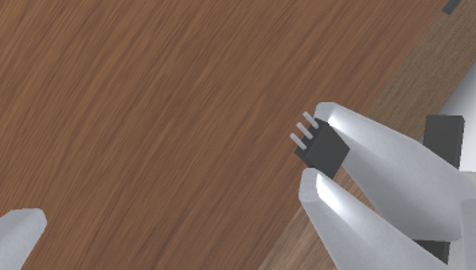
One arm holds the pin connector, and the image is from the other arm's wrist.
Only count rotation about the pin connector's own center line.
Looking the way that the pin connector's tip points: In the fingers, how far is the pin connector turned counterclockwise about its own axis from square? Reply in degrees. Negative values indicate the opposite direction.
21
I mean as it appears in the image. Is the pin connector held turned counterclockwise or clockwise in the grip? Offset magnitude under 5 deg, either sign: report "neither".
clockwise
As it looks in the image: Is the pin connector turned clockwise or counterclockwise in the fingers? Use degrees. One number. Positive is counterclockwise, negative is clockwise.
-21
